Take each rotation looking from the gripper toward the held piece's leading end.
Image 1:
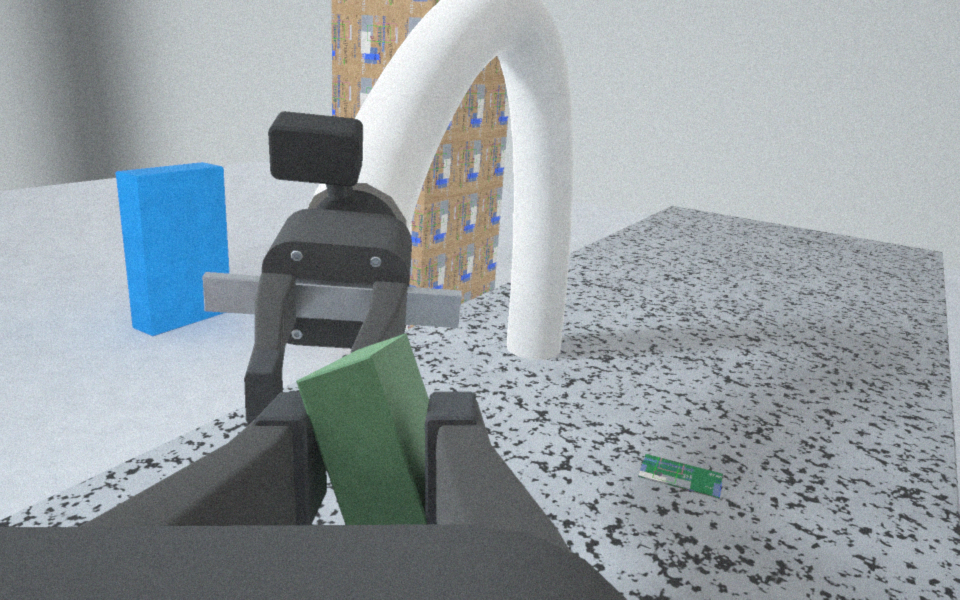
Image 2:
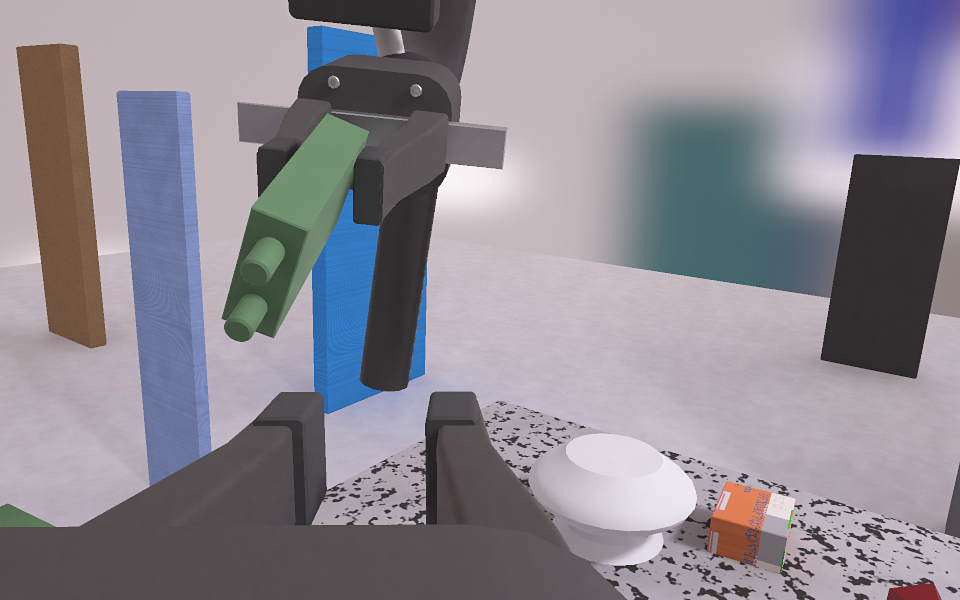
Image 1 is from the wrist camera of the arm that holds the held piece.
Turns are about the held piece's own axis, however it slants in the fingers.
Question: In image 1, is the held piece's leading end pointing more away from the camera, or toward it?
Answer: away
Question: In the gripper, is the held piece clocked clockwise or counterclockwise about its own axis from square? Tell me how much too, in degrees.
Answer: 19° counterclockwise
